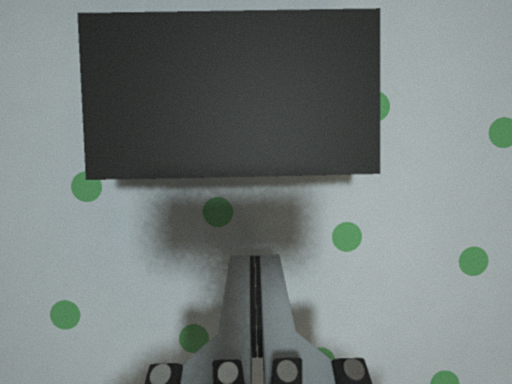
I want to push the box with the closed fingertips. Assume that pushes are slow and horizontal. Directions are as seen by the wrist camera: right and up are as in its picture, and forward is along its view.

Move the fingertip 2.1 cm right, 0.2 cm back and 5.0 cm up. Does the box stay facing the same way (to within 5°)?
No.

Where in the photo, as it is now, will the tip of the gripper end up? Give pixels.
(317, 126)

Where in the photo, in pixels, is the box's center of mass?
(234, 104)

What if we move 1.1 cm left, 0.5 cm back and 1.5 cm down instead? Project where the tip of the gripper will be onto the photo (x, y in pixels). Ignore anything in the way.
(220, 319)

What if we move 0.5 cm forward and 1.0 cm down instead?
(255, 295)
